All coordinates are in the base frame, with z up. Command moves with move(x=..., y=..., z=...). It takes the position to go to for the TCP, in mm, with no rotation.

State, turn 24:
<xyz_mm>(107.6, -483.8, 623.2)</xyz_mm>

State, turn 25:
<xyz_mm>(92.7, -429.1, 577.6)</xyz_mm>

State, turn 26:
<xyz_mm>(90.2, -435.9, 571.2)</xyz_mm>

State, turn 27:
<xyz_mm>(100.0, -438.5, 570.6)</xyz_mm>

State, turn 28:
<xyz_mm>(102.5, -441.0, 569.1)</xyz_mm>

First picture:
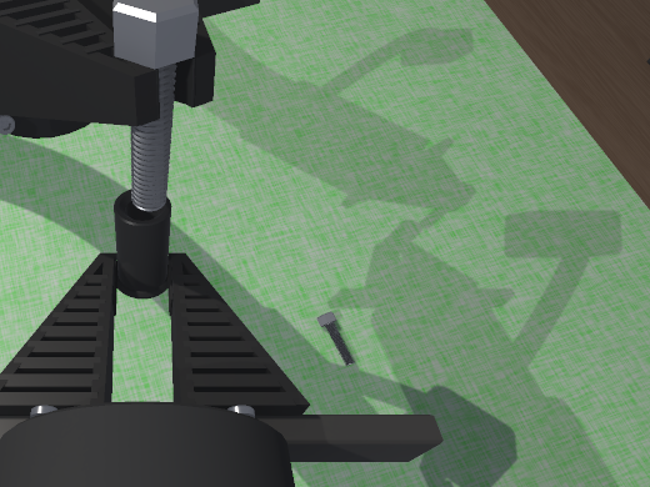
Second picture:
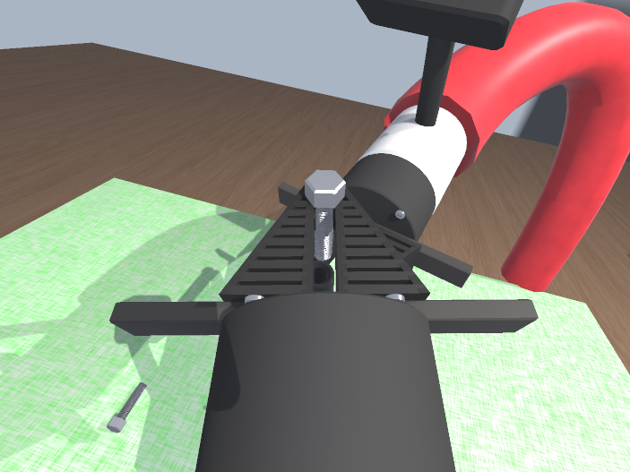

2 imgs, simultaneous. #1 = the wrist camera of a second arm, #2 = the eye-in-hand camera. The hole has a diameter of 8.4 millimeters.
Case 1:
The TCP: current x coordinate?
102.5
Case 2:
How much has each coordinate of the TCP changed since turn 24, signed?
(-5.1, 42.8, -54.1)
